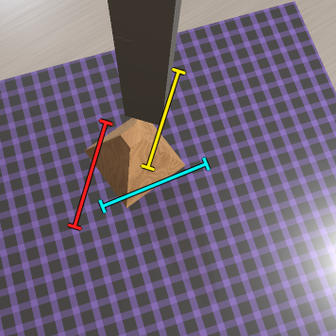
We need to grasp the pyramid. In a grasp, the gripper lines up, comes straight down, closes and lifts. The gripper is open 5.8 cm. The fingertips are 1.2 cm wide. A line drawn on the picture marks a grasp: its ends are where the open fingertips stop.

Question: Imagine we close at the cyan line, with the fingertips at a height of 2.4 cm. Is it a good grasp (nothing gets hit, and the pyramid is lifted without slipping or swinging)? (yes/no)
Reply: no
